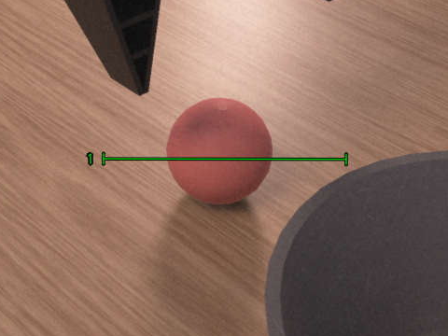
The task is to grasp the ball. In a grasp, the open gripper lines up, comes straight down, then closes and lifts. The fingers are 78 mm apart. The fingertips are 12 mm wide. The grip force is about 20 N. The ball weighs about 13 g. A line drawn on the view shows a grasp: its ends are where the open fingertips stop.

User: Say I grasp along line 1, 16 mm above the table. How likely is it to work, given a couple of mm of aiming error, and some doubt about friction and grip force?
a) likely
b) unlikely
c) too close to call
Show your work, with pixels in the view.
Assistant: Open fingertips: (103, 158) and (346, 159)
Way in: clear.
The fingers overlap it by 18 mm from their tips.
Width at the pads: 34 mm
Once gripped, the pads press on it head-on.
Weight: about 13 g
Center of mass: (219, 150), 4 mm horizontally from the middle of where it's gripped
The pads can hold that.
Answer: a
